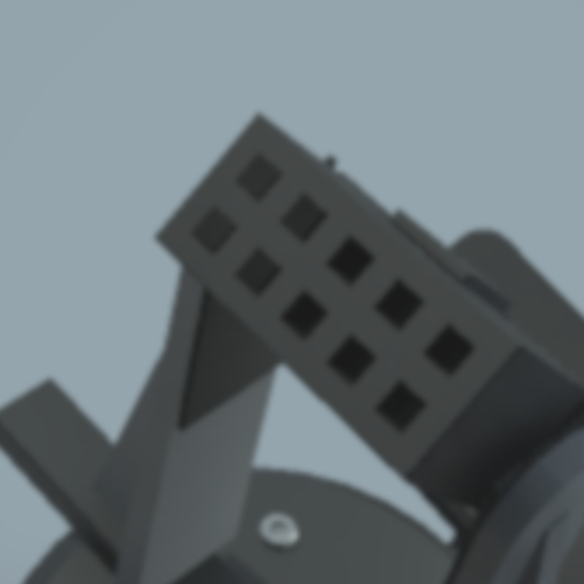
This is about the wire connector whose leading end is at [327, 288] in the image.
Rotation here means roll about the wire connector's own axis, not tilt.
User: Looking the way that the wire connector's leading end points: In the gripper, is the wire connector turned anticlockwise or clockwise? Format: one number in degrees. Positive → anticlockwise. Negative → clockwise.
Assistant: -1.2
